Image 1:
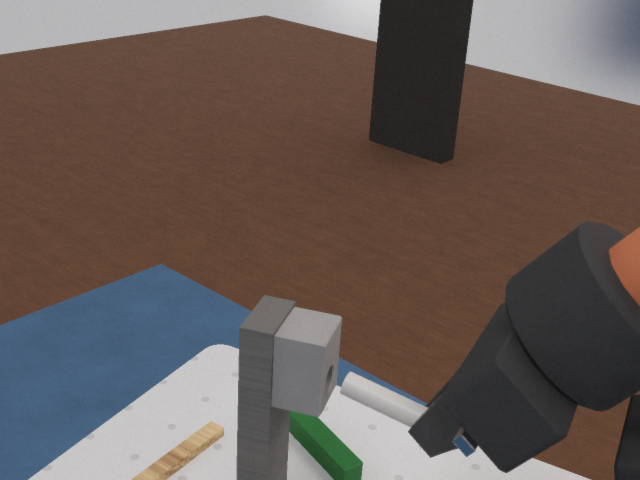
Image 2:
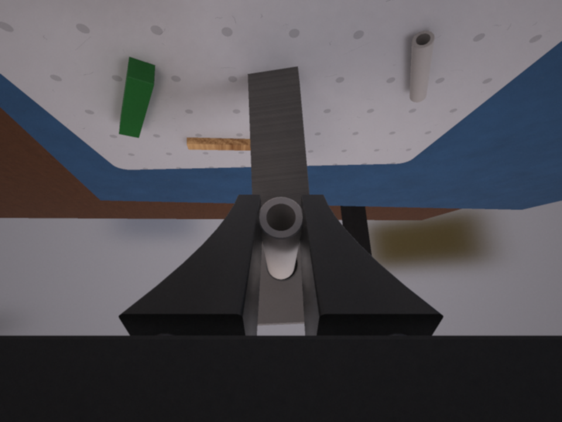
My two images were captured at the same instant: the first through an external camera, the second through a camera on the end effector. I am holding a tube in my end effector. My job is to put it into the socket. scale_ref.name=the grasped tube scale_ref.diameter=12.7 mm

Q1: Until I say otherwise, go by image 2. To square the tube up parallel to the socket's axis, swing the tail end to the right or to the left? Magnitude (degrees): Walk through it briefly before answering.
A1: Leading end at (281, 265)
50 mm back along its center line: (281, 230)
If it were straight, that would be at (258, 258)
The difference has a component of 21.9 px to the right
At about 3.19 px/mm, that's 21.9 / 3.19 = 6.9 mm
Its tail end leans asin(6.9 / 50) = 8° that way, so its leading end points to the left
Final answer: 8 degrees left
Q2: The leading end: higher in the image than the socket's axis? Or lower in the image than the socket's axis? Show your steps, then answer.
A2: Leading end at (281, 265), socket at (282, 263)
Gap along the axis ≈ 9.0 mm
Pushed straight in, it lands at (283, 266)
Its miss has a component of 2.5 px toward the bottom of the picture
Scale that way ≈ 2.01 px/mm
Offset = 2.5 / 2.01 = 1.2 mm
Final answer: lower
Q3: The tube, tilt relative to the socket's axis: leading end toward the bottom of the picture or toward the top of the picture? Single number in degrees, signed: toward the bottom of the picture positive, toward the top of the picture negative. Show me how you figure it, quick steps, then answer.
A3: Leading end at (281, 265)
50 mm back along its center line: (281, 230)
If it were straight, that would be at (258, 258)
The difference has a component of 28.2 px toward the top of the picture
At about 3.25 px/mm, that's 28.2 / 3.25 = 8.7 mm
Its tail end leans asin(8.7 / 50) = 10° that way, so its leading end points toward the bottom of the picture
Final answer: 10
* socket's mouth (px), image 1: (329, 380)
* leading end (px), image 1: (345, 382)
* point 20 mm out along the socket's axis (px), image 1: (366, 388)
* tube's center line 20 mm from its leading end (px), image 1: (380, 399)
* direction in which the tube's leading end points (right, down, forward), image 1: [-0.88, -0.38, 0.29]
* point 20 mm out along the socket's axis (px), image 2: (276, 261)
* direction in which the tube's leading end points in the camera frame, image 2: [0.00, 0.40, 0.92]
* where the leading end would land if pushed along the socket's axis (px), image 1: (329, 379)
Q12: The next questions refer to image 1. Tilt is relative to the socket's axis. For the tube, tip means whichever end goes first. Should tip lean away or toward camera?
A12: toward
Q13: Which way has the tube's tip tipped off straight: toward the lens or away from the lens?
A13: Away from the lens, by 2°.
